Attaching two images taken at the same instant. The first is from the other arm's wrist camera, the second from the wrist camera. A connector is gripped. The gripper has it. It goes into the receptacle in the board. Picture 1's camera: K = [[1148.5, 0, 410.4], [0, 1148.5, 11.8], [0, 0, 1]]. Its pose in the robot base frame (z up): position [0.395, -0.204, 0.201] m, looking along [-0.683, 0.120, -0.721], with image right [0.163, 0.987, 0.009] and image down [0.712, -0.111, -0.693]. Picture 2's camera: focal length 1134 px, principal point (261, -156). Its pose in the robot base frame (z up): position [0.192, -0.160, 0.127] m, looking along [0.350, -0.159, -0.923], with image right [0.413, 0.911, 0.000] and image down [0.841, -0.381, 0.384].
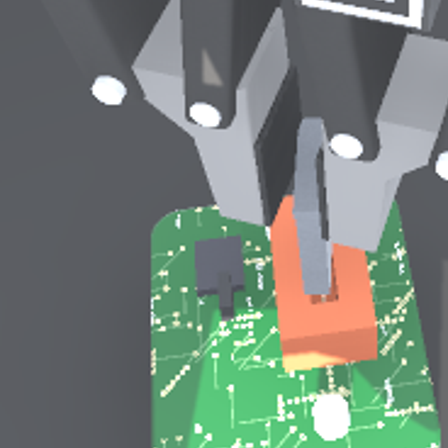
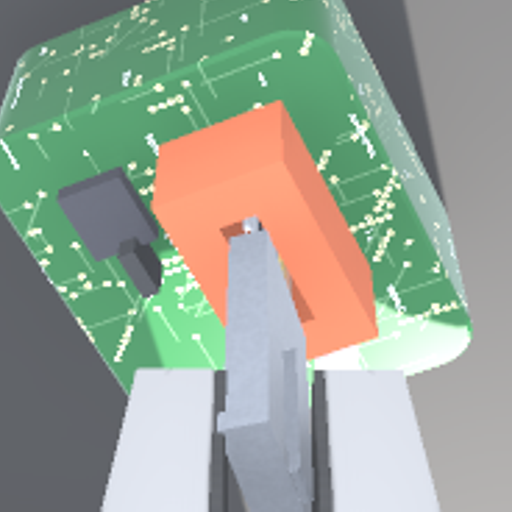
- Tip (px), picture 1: (319, 252)
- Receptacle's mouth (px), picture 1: (319, 259)
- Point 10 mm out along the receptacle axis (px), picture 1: (316, 228)
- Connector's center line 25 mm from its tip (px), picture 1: (311, 169)
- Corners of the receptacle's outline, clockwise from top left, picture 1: (301, 221), (327, 217), (338, 300), (311, 304)
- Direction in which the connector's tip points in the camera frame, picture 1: [-0.01, 0.69, 0.72]
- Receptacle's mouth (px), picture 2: (268, 274)
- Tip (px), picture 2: (268, 286)
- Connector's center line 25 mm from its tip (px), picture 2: (269, 479)
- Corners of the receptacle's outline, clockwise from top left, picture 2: (219, 228), (256, 215), (315, 318), (279, 331)
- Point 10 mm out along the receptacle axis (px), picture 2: (268, 340)
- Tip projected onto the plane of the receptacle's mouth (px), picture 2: (268, 273)
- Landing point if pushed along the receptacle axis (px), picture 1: (319, 259)
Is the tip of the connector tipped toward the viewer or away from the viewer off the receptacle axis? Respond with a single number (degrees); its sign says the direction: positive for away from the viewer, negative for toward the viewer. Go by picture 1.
0.0
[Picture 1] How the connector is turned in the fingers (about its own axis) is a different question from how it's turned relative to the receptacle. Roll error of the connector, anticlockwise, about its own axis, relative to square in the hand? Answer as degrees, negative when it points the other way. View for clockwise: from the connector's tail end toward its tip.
15.8
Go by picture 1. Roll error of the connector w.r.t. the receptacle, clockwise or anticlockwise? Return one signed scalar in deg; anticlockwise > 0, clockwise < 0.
-8.5
